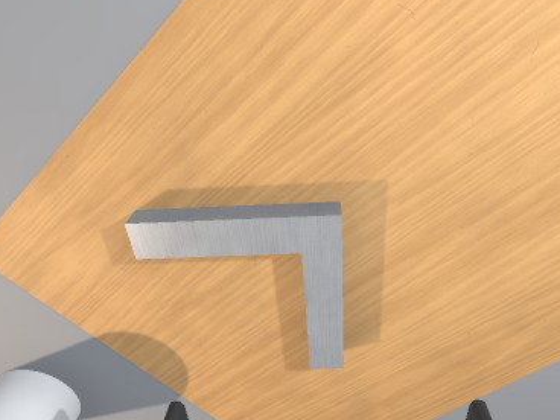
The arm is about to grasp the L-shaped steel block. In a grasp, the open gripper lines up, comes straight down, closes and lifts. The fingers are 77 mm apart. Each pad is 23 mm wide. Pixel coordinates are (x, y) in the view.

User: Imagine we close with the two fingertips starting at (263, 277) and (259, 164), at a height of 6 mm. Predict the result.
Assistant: It's held firmly, and lifts cleanly.
